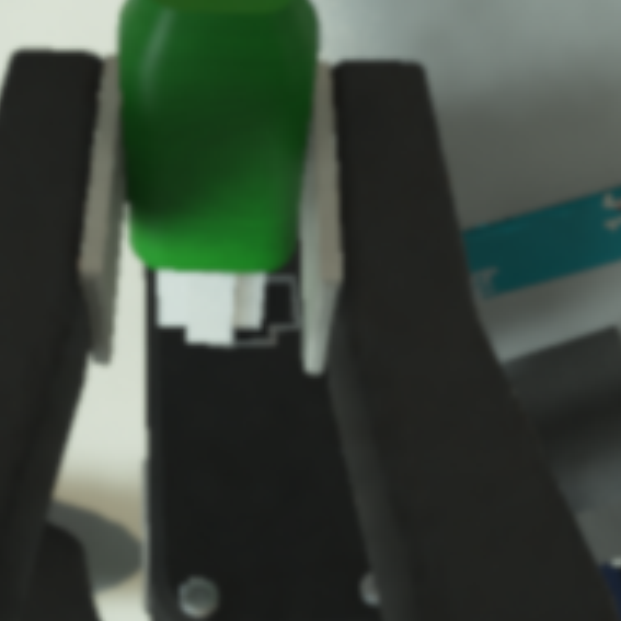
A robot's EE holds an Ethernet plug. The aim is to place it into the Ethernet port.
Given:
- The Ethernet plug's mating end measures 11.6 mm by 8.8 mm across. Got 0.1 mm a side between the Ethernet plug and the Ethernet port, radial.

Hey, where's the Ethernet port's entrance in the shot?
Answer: [247, 303]

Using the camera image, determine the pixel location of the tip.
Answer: [210, 303]

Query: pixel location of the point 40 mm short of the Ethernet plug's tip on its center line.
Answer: [217, 72]

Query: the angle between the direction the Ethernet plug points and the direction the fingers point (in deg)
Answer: 90 deg

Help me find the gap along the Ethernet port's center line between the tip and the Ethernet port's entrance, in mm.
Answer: 10.3 mm

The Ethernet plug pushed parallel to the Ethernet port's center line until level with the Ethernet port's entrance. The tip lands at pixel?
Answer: [208, 346]

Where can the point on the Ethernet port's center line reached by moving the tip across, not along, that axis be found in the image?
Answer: [250, 258]

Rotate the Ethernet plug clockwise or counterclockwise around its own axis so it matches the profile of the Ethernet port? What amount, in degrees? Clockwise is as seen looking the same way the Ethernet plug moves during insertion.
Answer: counterclockwise, 4 deg

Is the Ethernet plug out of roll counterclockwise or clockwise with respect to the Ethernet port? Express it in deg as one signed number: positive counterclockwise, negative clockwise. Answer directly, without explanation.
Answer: -4

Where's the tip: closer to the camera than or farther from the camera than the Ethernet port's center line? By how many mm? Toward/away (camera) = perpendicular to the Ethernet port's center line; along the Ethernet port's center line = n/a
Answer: closer, 6.8 mm

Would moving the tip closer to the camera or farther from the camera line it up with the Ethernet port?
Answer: farther

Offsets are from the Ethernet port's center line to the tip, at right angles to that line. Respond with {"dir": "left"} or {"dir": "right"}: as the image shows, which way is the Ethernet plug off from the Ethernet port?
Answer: {"dir": "left"}

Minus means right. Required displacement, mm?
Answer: -4.5 mm

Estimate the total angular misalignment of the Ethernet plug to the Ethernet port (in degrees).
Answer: 0 deg
